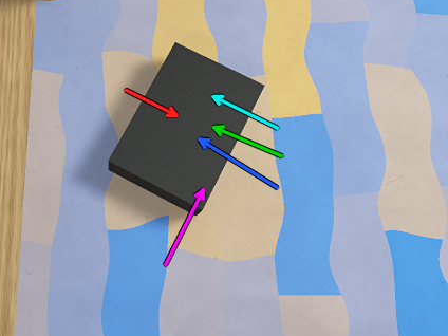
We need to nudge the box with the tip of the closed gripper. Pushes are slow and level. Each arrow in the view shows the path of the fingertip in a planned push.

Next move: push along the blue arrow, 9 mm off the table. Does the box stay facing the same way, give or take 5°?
Yes
